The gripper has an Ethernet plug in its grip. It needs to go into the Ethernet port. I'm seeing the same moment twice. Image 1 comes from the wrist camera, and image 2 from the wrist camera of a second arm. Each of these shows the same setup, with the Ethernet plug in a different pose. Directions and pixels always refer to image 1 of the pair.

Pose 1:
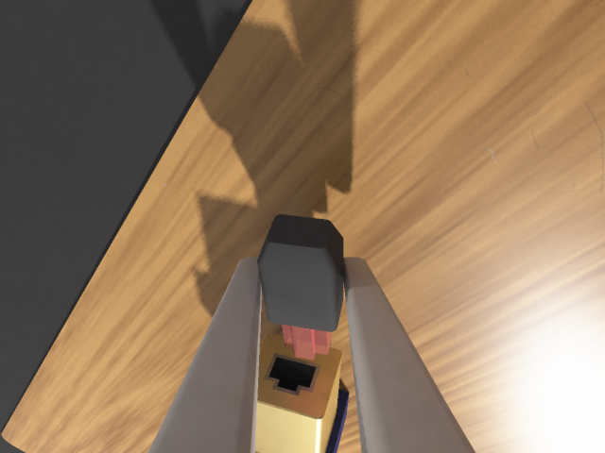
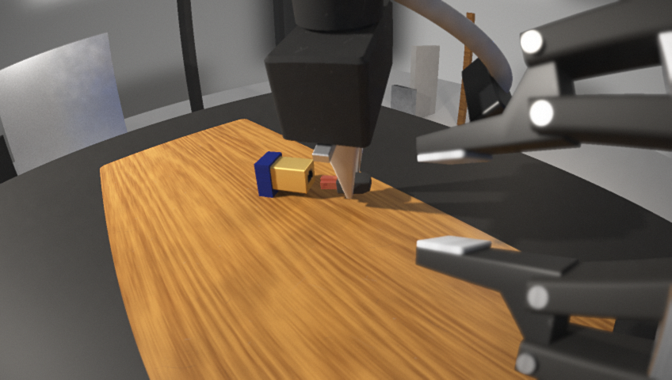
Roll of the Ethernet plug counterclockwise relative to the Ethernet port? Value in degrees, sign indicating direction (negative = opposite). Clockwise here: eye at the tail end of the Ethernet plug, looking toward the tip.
4
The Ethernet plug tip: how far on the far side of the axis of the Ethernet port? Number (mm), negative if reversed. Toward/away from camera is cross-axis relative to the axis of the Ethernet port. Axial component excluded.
1.5
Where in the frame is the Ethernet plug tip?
[308, 341]

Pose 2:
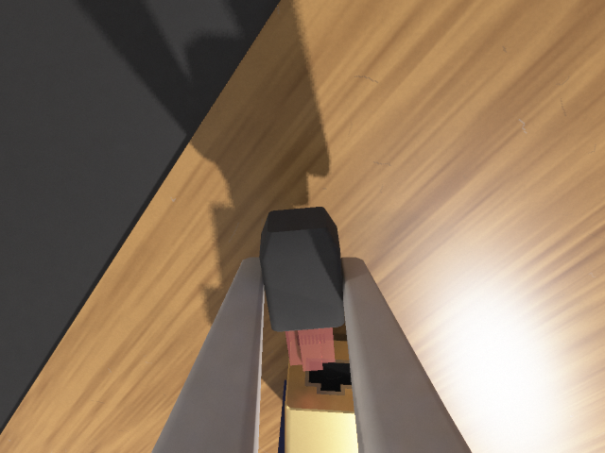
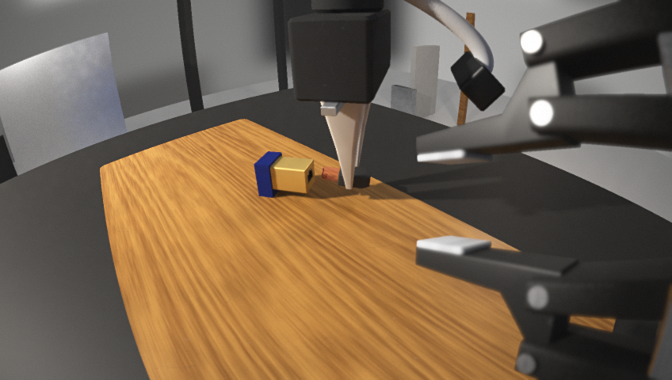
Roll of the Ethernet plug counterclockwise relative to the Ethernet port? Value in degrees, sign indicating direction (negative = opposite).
4
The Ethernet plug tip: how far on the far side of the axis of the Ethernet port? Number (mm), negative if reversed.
-2.0
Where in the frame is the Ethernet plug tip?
[312, 354]
